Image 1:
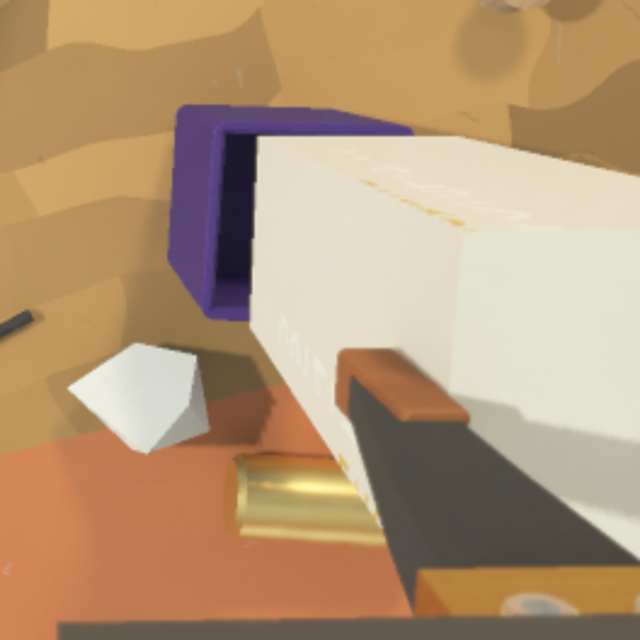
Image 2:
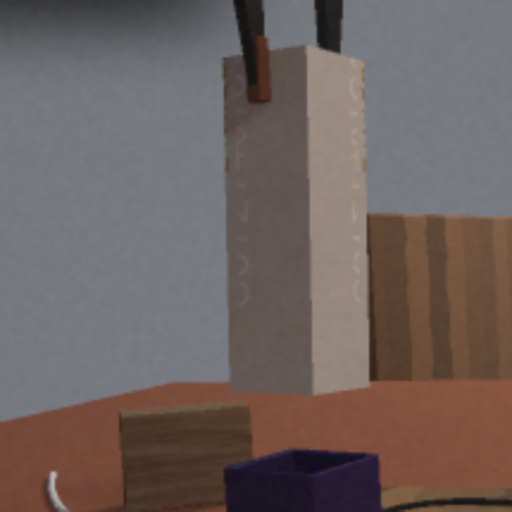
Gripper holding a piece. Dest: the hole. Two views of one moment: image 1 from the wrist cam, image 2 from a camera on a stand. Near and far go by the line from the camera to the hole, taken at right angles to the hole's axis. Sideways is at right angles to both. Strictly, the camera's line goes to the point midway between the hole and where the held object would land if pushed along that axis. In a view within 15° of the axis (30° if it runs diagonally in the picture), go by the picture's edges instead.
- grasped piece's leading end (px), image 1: x=350, y=233
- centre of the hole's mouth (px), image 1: x=307, y=224
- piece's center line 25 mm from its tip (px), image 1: x=380, y=253
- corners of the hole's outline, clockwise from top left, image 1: x=226, y=133, x=403, y=138, x=383, y=312, x=214, y=308
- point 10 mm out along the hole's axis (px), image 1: x=317, y=231
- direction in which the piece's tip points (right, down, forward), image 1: [0.02, -0.26, 0.97]
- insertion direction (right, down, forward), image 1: [-0.03, -0.27, 0.96]
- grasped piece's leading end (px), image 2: x=300, y=389
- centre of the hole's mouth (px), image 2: x=302, y=460
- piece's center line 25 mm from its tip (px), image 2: x=299, y=326
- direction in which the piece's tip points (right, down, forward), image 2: [0.02, 1.00, 0.02]
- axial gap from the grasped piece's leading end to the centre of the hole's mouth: 29.1 mm
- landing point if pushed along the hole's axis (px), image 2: x=304, y=461
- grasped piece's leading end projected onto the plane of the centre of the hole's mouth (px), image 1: x=315, y=213
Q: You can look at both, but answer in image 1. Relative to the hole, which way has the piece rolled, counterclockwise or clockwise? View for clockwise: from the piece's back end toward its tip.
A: counterclockwise
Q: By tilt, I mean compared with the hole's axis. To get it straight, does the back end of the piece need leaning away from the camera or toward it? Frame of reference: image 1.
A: Away from the camera
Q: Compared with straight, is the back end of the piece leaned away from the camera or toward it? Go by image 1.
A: Toward the camera
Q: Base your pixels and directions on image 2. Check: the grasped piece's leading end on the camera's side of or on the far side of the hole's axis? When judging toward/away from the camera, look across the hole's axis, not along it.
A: camera's side
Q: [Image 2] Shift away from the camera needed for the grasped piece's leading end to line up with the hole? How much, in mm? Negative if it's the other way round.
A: 3.1
